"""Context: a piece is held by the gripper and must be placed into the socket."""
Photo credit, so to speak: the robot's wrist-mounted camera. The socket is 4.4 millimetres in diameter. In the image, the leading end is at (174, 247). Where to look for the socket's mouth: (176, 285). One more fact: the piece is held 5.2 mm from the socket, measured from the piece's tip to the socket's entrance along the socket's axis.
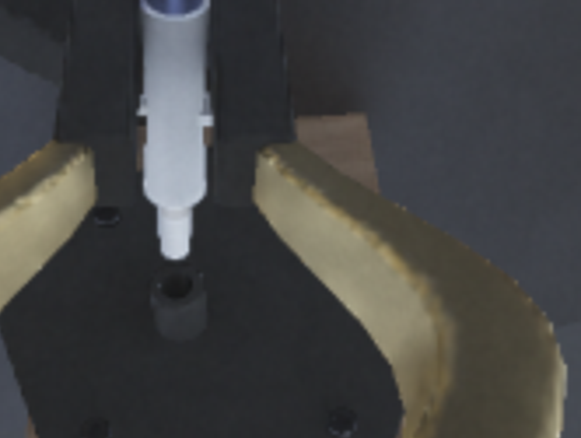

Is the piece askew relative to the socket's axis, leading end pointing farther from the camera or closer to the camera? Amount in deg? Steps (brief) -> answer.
If it were straight, the piece would be seen about 31° from end-on
It's seen about 35° from end-on
Its back end leans 35 - 31 = 4° farther from the camera, so its leading end points closer to the camera
Final answer: 4 degrees closer

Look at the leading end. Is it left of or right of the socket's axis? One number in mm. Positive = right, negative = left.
0.5

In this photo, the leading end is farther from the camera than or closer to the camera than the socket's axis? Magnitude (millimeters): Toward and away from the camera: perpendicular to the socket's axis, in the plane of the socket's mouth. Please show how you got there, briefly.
Leading end at (174, 247), socket at (176, 285)
Gap along the axis ≈ 5.2 mm
Pushed straight in, it lands at (177, 266)
Its miss has a component of 18.4 px farther from the camera
Scale that way ≈ 6.24 px/mm
Offset = 18.4 / 6.24 = 2.9 mm
Final answer: 2.9 mm farther

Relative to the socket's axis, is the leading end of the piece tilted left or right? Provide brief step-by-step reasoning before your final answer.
Leading end at (174, 247)
30 mm back along its center line: (174, 90)
If it were straight, that would be at (157, 108)
The difference has a component of 19.6 px right
At about 9.16 px/mm, that's 19.6 / 9.16 = 2.1 mm
Its back end leans asin(2.1 / 30) = 4° that way, so its leading end points left
Final answer: left
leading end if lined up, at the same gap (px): (173, 267)
